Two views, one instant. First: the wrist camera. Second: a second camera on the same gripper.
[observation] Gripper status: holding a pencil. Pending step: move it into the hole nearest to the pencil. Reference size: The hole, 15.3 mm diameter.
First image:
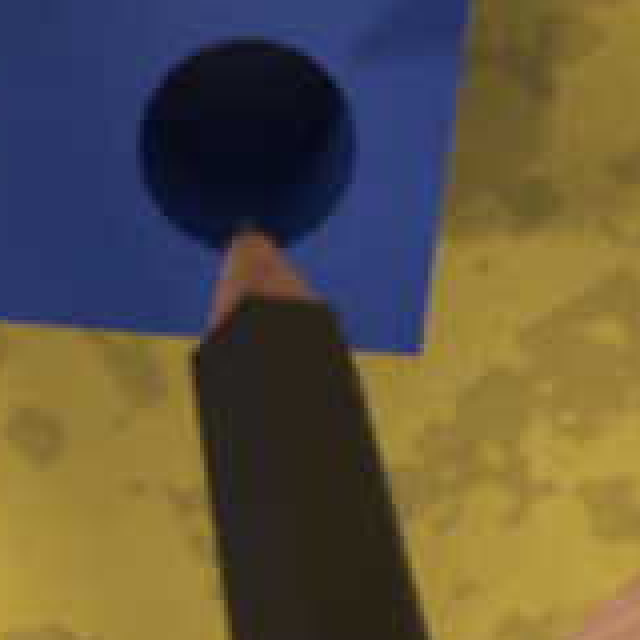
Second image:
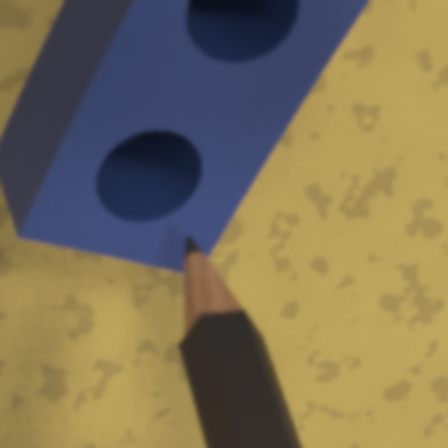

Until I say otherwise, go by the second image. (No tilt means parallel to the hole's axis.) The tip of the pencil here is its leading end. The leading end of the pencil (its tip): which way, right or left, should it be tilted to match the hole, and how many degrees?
Left, 7°
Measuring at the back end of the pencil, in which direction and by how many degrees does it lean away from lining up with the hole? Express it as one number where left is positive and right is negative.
+7°
